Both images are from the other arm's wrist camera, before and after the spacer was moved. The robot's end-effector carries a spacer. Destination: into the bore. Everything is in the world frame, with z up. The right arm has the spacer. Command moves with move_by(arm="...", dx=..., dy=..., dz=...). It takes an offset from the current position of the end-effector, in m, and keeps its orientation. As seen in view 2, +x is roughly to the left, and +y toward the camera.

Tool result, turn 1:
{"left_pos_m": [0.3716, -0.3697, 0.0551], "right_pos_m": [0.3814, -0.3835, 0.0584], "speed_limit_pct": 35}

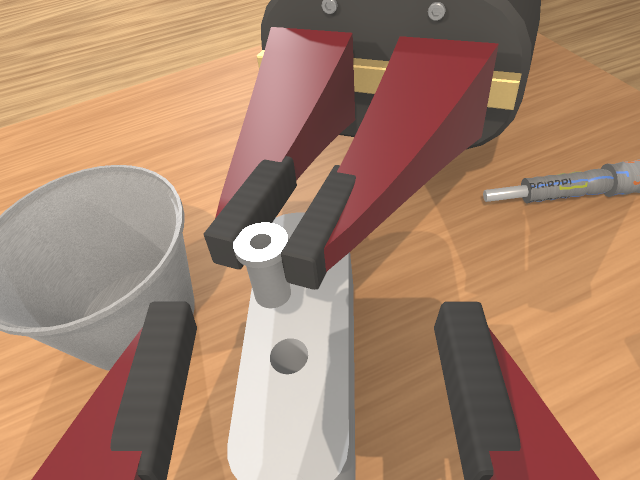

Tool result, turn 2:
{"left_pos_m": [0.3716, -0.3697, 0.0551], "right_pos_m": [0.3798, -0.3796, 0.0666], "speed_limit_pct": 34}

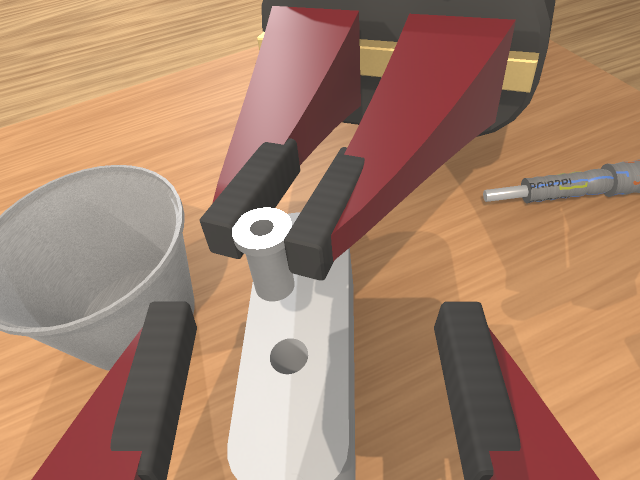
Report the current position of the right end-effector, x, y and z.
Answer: [0.3798, -0.3796, 0.0666]
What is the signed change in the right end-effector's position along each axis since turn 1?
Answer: [-0.0016, 0.0039, 0.0082]
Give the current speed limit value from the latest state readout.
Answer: 34%
